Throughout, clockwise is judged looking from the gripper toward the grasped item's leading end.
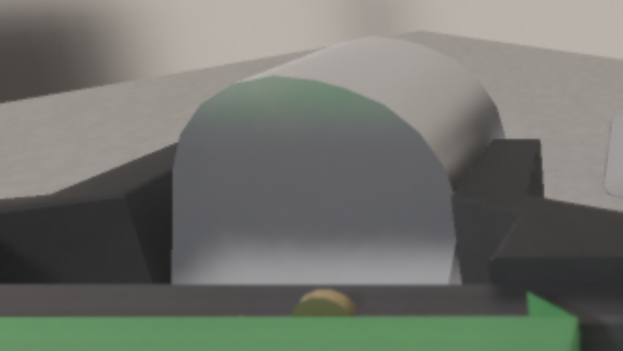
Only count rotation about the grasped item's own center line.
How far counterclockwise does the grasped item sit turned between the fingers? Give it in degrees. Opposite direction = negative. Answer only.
-16
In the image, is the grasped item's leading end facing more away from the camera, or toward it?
away
